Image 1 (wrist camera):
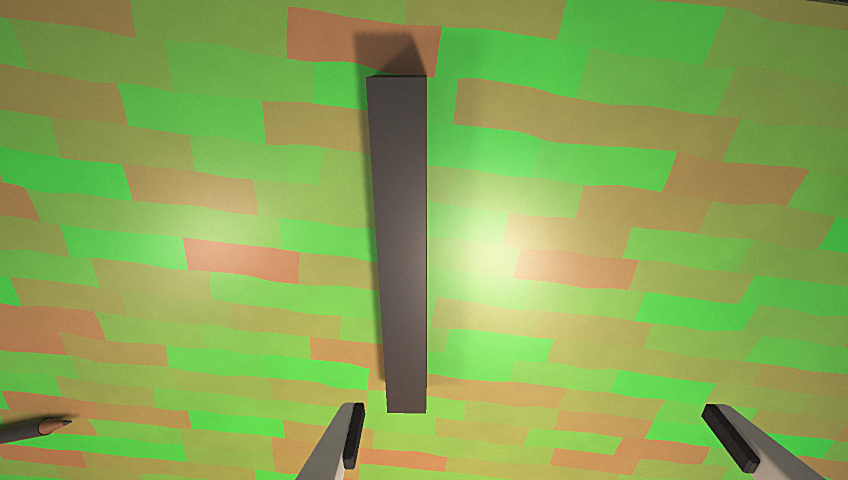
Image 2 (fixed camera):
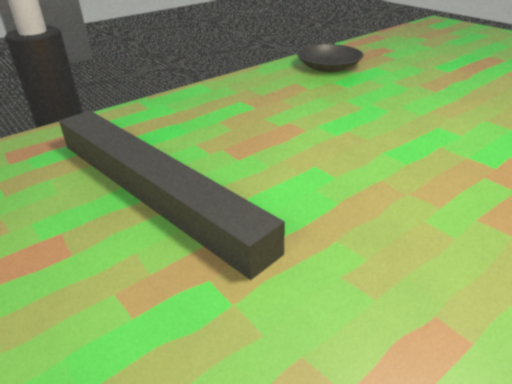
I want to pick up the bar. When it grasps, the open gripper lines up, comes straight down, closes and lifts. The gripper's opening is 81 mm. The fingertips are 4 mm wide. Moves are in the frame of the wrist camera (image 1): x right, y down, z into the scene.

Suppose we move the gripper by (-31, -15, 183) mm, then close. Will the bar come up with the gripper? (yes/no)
yes

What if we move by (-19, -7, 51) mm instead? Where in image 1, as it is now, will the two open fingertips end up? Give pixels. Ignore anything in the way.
(337, 330) and (552, 329)

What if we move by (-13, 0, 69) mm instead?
(360, 336) and (551, 335)

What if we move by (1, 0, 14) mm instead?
(376, 385) and (669, 386)

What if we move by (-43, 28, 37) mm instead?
(256, 441) and (493, 443)

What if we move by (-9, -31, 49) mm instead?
(361, 266) and (579, 264)

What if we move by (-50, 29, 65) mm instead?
(270, 408) and (465, 409)

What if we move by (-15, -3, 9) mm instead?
(314, 380) and (619, 381)

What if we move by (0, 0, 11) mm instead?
(370, 390) and (672, 391)
